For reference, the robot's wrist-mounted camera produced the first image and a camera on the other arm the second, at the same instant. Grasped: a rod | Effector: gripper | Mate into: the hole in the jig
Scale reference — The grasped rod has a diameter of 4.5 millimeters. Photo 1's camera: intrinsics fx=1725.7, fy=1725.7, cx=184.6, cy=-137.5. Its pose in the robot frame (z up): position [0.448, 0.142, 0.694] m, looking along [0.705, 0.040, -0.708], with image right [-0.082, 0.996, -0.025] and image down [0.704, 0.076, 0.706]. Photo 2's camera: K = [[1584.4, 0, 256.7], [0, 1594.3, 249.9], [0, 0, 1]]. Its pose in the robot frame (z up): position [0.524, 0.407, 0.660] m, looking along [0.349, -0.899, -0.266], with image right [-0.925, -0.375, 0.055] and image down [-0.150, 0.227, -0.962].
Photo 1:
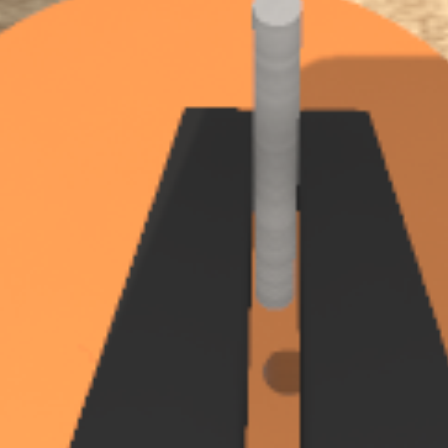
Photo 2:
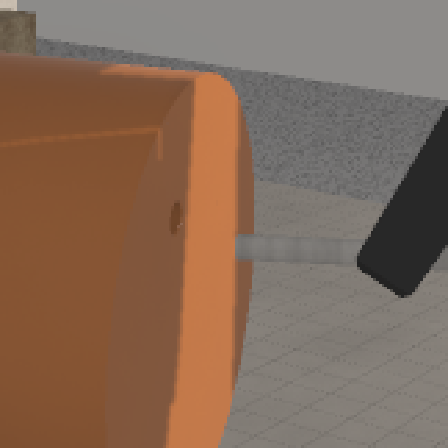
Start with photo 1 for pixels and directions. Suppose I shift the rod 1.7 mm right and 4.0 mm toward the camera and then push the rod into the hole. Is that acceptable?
Not yet. Swing the rod's rear end 4.2° away from the camera, pivoting on its tip. Then make that move, and guide it straight in.
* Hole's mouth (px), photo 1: x=288, y=371
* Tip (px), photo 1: x=274, y=292
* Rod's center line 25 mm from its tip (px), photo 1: x=275, y=179
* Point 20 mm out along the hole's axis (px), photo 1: x=290, y=279
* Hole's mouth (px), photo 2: x=176, y=218
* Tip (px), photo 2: x=238, y=246
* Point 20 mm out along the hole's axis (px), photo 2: x=288, y=232
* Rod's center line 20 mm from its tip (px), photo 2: x=352, y=252
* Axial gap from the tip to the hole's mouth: 10.8 mm
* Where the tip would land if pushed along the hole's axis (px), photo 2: x=178, y=238
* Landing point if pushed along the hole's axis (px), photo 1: x=274, y=340
